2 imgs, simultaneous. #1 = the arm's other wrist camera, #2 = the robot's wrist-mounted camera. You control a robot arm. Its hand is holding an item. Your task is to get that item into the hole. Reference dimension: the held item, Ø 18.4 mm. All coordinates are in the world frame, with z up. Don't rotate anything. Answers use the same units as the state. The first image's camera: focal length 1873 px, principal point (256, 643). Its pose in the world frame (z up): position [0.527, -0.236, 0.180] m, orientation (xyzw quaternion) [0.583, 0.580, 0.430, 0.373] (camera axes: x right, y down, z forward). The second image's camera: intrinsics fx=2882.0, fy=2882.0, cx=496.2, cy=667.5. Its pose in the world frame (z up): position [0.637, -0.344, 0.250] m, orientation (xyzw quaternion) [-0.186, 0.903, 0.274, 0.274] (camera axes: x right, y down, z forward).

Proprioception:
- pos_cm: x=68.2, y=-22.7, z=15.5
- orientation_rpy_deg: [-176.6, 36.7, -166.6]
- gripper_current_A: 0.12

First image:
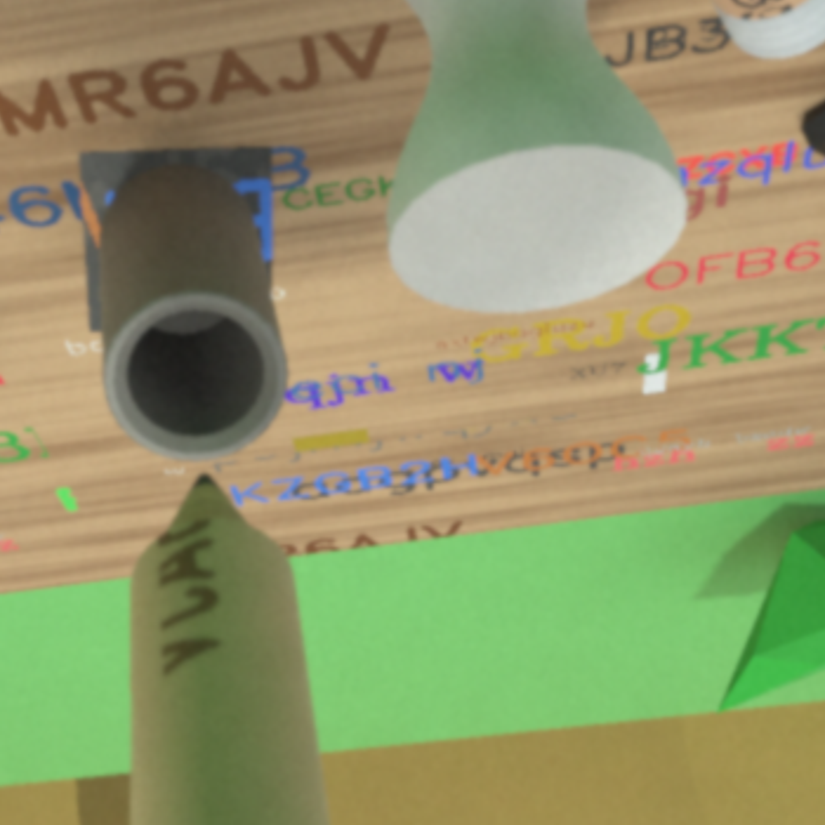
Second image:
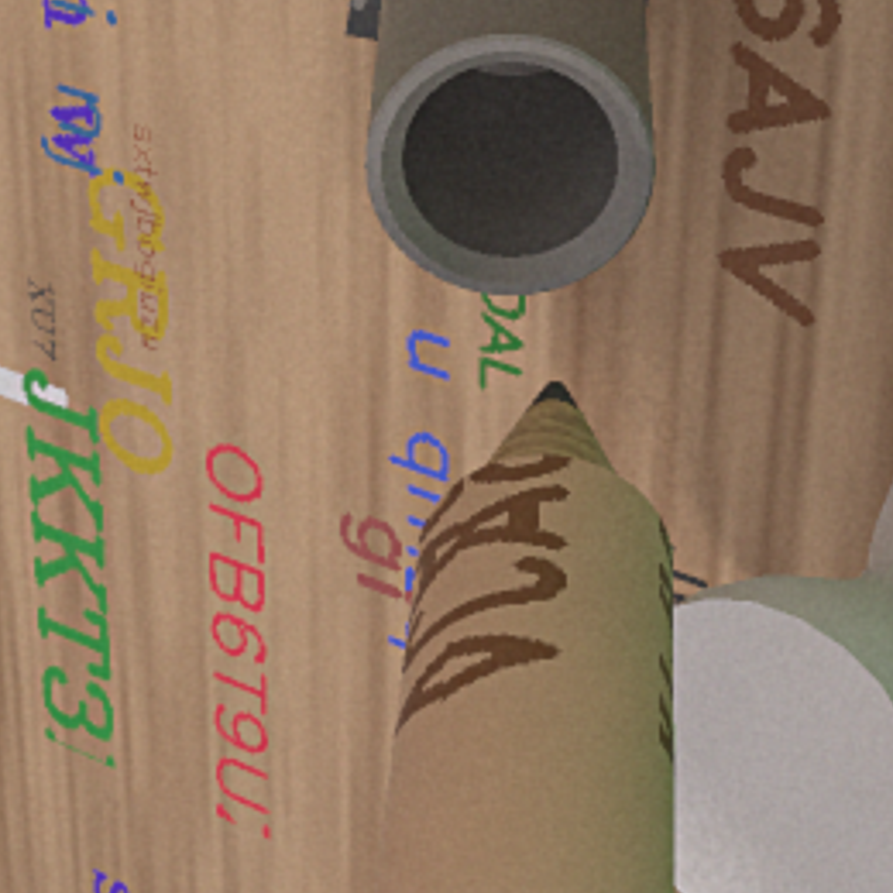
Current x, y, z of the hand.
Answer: x=68.2, y=-22.7, z=15.5
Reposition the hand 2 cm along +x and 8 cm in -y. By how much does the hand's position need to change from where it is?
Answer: x=2.0, y=-8.0, z=0.0
